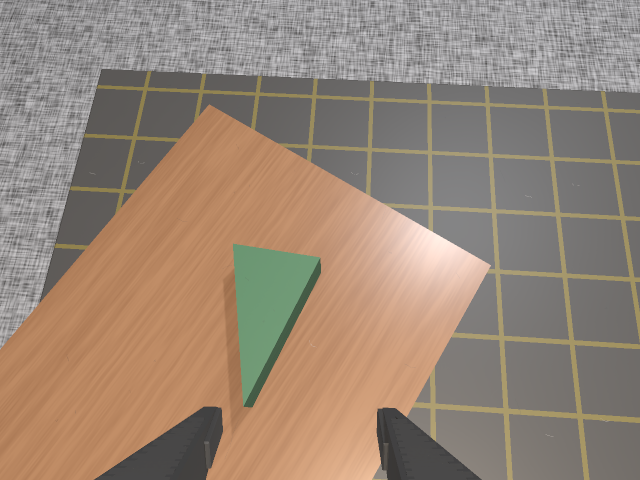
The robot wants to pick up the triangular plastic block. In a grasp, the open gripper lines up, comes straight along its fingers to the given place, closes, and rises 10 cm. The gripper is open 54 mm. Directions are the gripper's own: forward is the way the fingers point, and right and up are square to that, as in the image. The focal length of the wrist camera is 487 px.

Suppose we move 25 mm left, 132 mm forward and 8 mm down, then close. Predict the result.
It's held firmly, and lifts cleanly.

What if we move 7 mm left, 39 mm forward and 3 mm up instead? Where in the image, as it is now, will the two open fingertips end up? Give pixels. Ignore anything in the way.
(224, 355) and (351, 356)

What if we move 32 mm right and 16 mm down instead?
(313, 459) and (464, 460)
